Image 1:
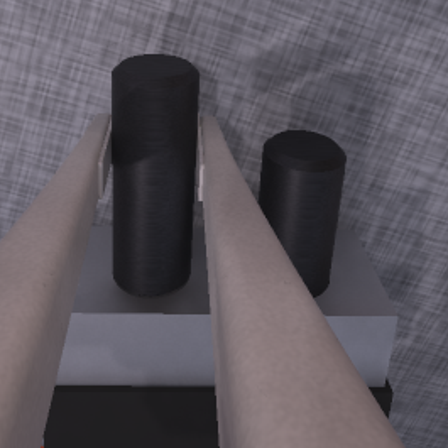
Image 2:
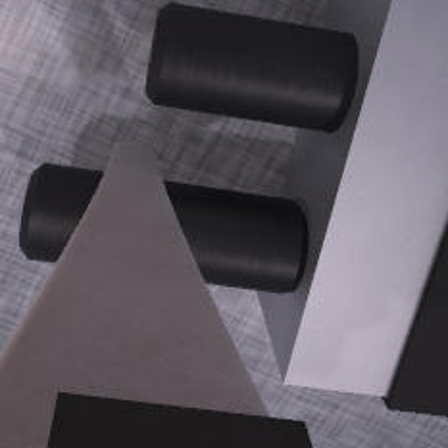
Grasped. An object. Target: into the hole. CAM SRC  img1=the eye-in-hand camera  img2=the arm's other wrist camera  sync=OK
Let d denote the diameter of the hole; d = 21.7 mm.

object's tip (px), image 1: (152,273)
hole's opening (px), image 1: (152,269)
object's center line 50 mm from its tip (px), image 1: (155,105)
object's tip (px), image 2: (295,247)
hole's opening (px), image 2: (294,244)
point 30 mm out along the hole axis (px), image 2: (166,225)
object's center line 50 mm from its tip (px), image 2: (76,216)
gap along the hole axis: 0.1 mm
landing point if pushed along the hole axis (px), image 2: (296,247)
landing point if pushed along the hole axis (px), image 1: (152,273)
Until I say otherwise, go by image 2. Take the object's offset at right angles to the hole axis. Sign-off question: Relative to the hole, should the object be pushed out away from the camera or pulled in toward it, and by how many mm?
Out away from the camera, 1.4 mm
